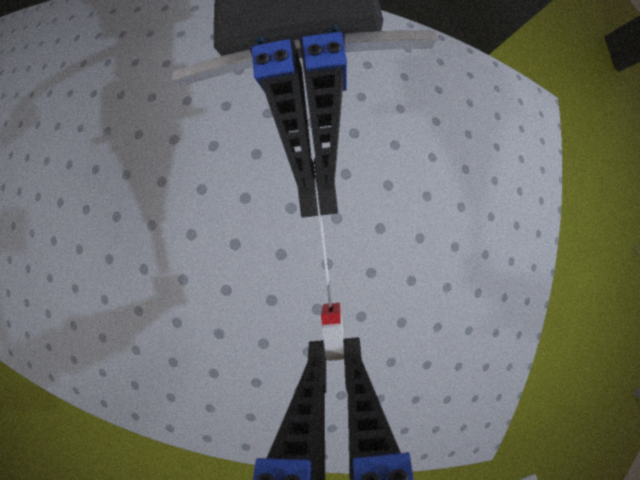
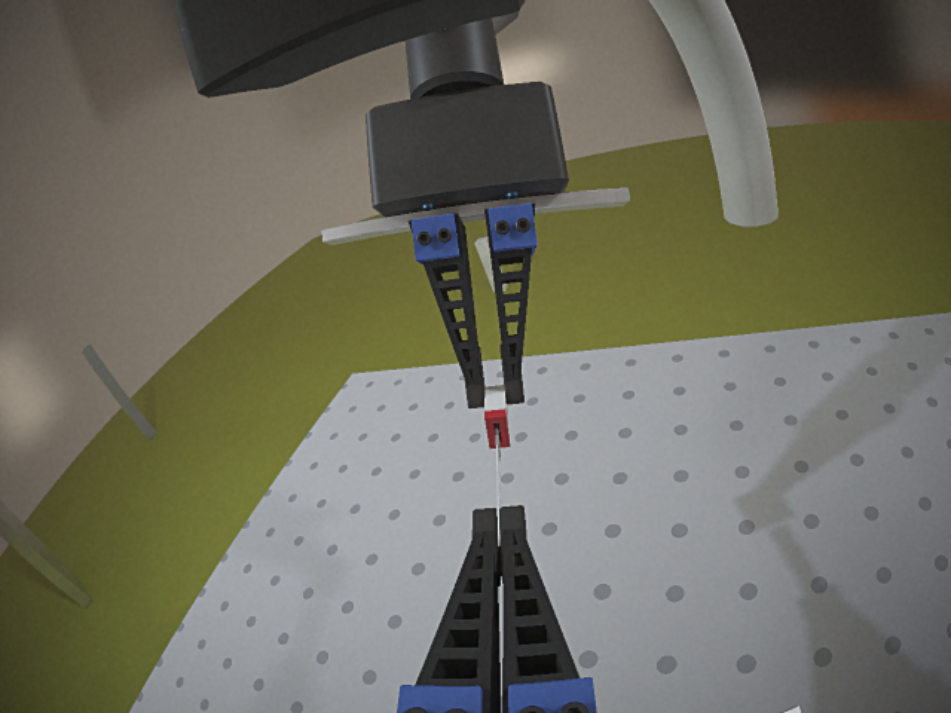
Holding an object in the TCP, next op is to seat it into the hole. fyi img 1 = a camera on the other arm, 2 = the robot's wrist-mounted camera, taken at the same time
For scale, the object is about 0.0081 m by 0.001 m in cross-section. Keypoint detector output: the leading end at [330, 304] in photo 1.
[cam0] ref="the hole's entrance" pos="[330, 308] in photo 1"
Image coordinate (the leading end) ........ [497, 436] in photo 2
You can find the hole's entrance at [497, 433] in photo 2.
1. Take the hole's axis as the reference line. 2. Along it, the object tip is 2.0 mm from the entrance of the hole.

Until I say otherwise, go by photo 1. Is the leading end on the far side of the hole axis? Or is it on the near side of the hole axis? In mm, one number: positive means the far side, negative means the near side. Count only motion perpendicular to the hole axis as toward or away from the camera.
0.0
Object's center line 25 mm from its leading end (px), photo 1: [324, 250]
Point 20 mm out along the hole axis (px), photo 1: [326, 265]
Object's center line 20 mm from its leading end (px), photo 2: [498, 471]
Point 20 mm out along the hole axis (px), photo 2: [498, 467]
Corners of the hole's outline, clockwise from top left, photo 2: [493, 424], [499, 423], [501, 442], [496, 442]
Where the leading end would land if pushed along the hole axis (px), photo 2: [497, 433]
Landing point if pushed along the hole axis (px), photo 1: [330, 308]
